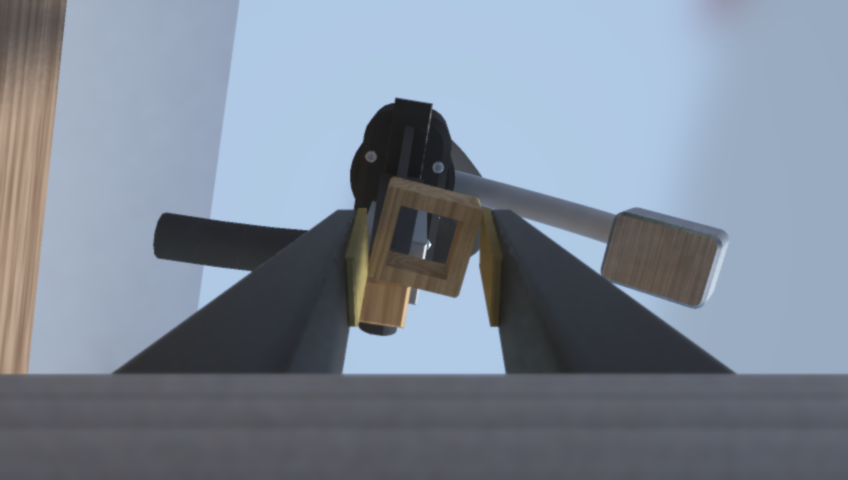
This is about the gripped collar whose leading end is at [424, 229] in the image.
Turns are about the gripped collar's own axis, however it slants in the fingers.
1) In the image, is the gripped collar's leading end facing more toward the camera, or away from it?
Away
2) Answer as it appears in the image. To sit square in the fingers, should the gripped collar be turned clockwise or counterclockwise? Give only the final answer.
Counterclockwise
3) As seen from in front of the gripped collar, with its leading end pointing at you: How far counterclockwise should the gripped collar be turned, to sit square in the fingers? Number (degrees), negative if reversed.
-15
